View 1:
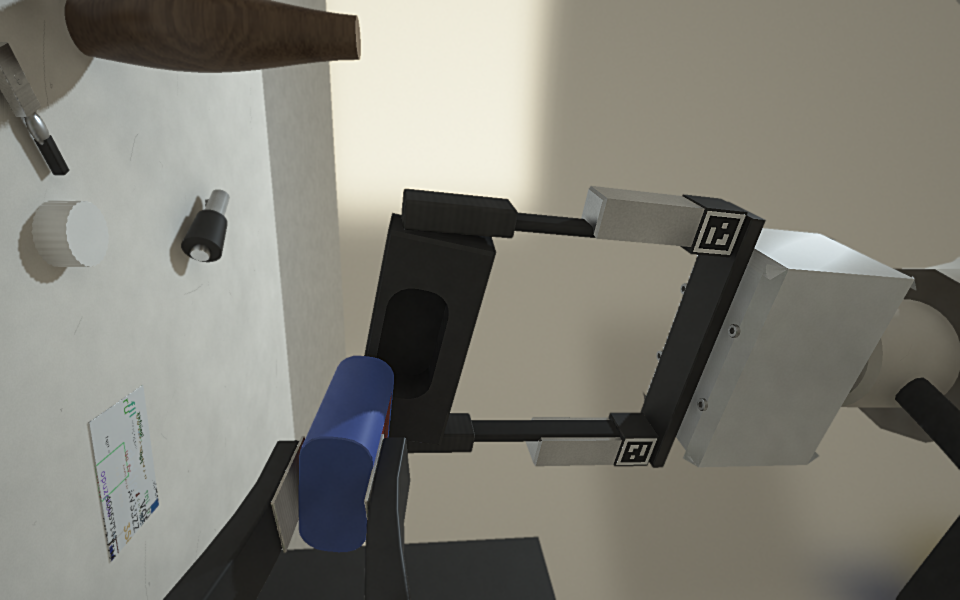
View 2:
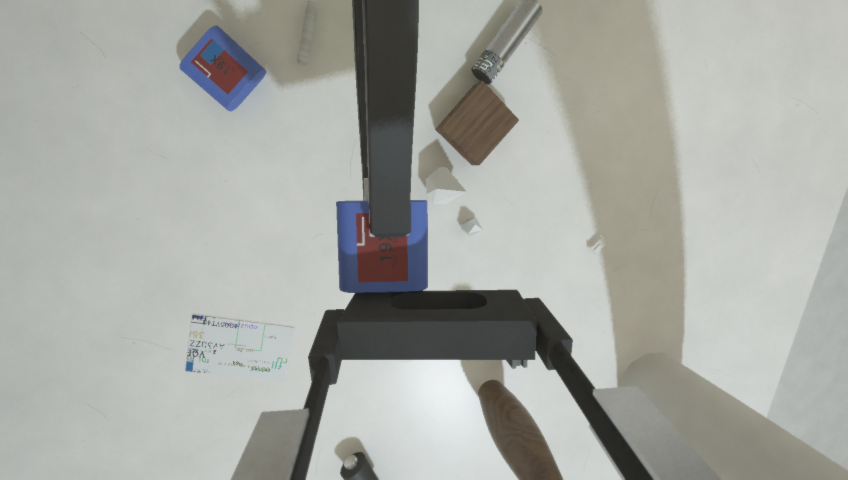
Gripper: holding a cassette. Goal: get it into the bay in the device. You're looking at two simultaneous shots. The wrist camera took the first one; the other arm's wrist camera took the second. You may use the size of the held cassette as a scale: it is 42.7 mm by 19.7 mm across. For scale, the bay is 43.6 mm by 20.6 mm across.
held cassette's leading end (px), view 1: [363, 407]
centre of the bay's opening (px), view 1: [409, 346]
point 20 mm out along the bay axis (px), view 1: [407, 381]
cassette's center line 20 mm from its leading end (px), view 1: [350, 446]
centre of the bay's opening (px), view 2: [438, 300]
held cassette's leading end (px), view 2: [384, 287]
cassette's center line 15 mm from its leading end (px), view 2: [383, 256]
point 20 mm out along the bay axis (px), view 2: [437, 257]
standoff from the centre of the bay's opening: 3 mm
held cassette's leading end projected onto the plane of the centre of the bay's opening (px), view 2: [384, 292]
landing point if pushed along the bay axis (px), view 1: [364, 402]

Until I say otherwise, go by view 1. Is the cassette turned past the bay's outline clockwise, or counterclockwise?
counterclockwise

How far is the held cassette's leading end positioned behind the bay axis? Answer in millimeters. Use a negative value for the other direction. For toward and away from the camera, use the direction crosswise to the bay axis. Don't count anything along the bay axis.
25

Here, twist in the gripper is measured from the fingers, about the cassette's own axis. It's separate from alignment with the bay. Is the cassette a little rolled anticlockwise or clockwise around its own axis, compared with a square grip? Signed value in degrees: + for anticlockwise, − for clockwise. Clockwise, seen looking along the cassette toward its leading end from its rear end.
-10

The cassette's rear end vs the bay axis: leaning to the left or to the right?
left

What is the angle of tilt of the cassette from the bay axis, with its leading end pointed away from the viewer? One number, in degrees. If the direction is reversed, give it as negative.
1
